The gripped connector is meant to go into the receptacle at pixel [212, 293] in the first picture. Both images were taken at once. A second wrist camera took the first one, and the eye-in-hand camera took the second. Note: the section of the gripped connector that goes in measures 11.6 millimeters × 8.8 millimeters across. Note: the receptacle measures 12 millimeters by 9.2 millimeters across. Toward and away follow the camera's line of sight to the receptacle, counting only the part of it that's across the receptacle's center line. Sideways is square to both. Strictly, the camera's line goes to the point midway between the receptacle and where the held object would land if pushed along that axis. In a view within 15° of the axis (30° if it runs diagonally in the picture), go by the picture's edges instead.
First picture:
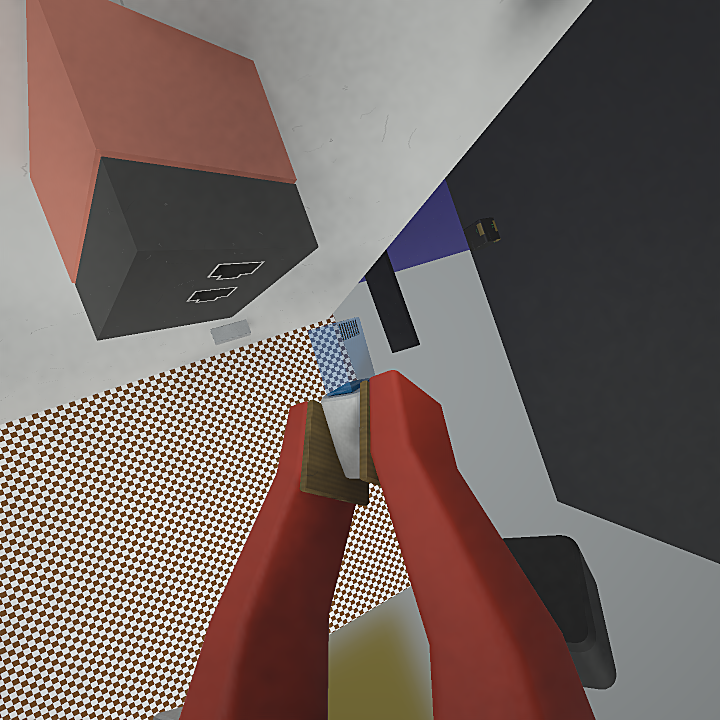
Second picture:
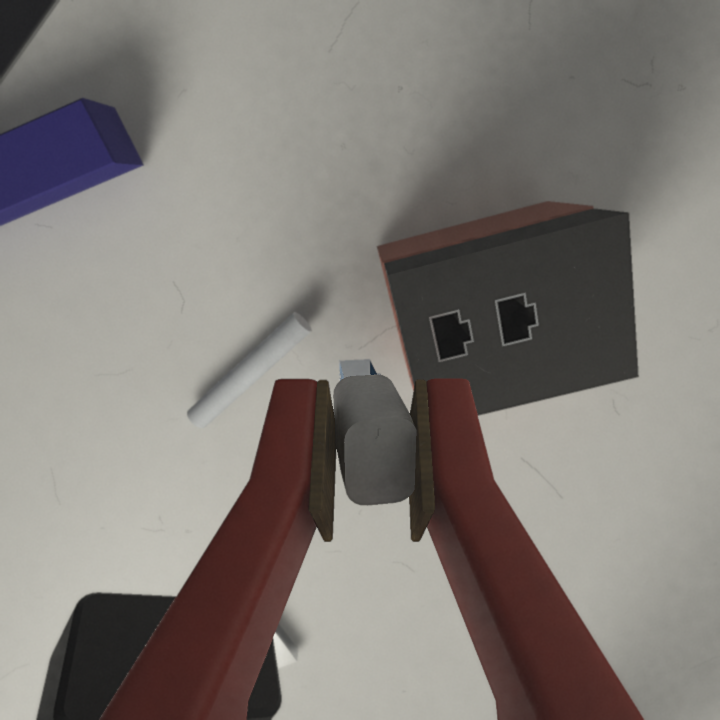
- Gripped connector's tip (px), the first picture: (334, 323)
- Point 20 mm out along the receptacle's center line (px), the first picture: (236, 356)
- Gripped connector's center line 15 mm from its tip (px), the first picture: (352, 387)
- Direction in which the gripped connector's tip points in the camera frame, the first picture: [-0.27, -0.95, -0.14]
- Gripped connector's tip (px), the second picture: (354, 384)
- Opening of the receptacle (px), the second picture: (513, 320)
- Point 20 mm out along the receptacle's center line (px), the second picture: (541, 344)
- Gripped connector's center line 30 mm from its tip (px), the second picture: (377, 450)
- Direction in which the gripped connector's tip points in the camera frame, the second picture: [-0.15, -0.29, 0.94]
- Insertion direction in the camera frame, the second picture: [-0.03, -0.35, 0.94]
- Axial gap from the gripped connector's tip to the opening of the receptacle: 24.0 mm
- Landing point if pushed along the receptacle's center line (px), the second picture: (354, 348)
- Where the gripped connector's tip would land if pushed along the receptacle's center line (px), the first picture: (296, 220)

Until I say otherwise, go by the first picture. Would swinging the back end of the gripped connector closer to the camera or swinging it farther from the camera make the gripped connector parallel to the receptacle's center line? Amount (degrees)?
Closer, 7°

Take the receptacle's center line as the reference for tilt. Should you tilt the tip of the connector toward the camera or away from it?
away

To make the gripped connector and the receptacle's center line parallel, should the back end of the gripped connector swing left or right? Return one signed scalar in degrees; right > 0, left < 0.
+3

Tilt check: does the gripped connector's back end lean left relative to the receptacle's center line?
Yes

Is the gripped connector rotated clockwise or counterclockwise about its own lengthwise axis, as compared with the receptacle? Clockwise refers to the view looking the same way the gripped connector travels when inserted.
Clockwise

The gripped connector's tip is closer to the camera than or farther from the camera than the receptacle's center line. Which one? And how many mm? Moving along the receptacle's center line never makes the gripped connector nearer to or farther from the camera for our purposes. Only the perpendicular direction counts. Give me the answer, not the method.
Closer, 33.8 mm
